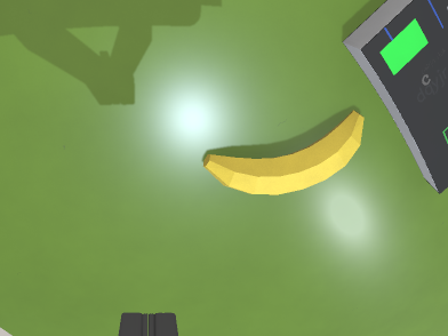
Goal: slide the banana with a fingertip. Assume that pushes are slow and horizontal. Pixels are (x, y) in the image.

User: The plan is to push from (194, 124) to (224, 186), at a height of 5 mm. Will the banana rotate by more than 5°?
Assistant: Yes

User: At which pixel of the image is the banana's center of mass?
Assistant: (294, 163)

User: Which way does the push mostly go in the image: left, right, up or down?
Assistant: down
